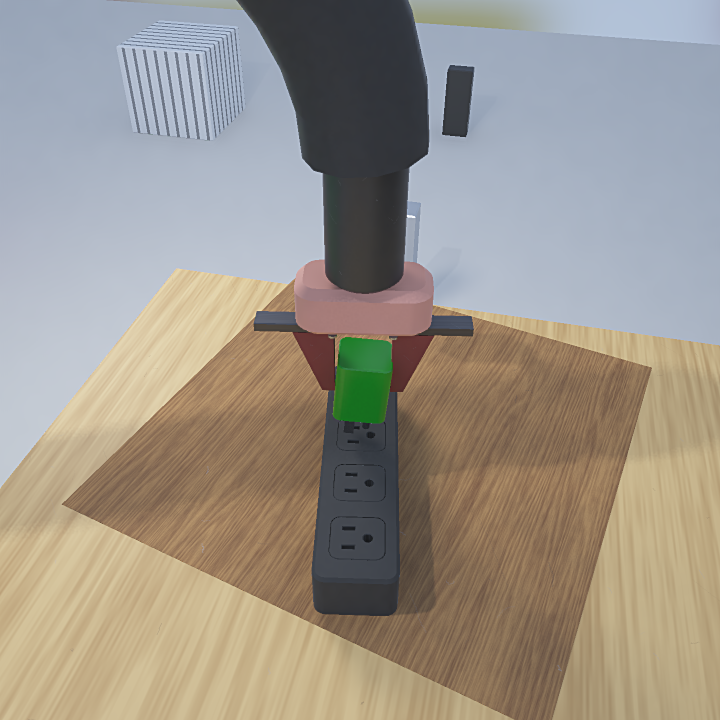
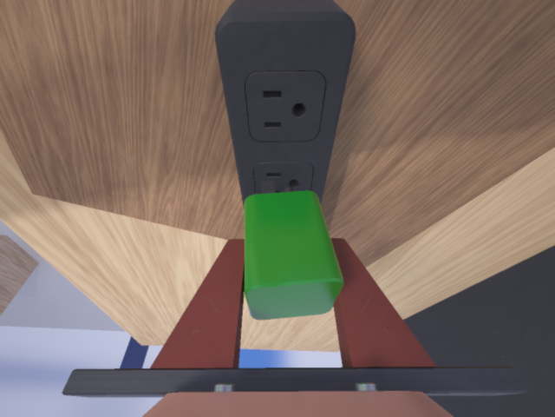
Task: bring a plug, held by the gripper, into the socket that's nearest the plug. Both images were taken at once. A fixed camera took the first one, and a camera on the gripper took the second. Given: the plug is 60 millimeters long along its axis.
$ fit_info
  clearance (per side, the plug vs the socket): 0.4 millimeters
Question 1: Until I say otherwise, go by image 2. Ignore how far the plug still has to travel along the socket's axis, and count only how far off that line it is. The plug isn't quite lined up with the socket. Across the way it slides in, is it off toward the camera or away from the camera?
toward
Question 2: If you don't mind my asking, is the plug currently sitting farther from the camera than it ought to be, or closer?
closer
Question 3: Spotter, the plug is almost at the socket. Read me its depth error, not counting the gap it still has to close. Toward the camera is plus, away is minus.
+1 mm
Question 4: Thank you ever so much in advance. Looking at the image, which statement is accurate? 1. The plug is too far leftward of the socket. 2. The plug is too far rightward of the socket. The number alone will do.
1
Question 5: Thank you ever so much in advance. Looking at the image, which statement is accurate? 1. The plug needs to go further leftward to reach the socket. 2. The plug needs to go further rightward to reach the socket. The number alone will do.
2
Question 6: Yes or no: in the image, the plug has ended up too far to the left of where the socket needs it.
Yes
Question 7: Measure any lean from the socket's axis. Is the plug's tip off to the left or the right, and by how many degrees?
The left, 5°
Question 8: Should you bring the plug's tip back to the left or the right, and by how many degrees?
The right, 5°
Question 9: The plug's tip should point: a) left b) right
b
